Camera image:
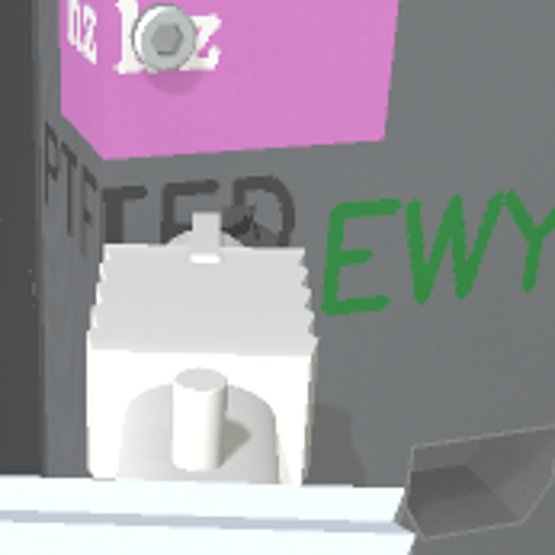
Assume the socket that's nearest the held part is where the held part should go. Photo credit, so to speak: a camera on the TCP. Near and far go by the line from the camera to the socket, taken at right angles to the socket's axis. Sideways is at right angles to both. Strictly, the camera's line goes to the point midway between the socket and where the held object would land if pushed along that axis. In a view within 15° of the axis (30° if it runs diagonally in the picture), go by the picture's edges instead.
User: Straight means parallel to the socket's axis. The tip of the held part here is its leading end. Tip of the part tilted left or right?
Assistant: Right

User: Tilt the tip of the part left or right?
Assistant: Left

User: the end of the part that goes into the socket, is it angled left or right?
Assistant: right

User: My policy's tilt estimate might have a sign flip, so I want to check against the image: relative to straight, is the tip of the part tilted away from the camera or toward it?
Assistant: The tip is tilted away from the camera.

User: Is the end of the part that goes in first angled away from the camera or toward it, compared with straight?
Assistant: away

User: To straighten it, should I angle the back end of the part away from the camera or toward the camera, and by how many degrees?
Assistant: Away from the camera, 14 degrees

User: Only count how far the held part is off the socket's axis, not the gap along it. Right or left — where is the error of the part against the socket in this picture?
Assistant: Left

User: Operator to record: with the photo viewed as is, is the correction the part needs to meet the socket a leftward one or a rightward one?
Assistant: Rightward

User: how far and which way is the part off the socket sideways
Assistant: 3 mm left

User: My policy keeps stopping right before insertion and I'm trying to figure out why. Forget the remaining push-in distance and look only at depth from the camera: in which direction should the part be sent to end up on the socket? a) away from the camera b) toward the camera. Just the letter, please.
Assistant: a

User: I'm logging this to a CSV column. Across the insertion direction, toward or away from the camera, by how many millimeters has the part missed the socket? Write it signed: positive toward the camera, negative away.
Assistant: 5

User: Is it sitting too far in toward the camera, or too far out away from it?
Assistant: Too far in toward the camera
